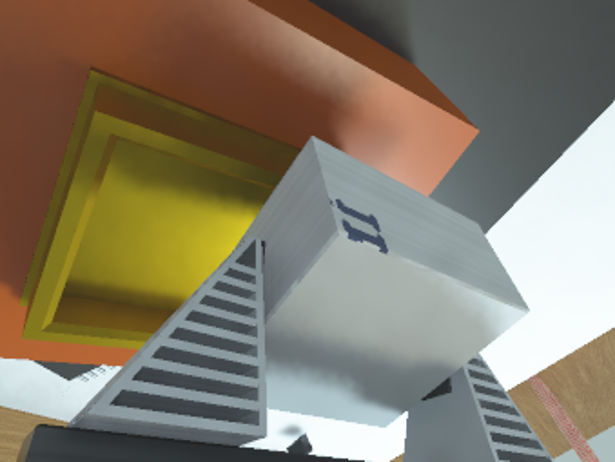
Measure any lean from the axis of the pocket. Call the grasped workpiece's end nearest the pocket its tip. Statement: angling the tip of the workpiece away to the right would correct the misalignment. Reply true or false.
false

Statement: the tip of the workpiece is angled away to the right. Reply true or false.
true

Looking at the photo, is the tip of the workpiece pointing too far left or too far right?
It's pointing too far right.

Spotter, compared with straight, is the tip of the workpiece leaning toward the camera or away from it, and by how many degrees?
Away from the camera, 2°

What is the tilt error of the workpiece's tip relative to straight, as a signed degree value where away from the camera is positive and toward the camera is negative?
+2°

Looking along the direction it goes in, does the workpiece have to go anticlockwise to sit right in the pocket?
Yes

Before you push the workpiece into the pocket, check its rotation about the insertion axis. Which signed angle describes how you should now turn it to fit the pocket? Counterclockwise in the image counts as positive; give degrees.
+3°

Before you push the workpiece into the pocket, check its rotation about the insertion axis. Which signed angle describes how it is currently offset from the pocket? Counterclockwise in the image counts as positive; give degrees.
-3°

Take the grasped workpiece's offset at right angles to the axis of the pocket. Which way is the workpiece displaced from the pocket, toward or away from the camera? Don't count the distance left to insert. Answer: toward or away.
toward

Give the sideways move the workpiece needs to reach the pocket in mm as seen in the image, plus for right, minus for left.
-38 mm

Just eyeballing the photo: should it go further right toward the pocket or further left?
It should go further left.

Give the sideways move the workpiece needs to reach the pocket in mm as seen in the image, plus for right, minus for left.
-38 mm
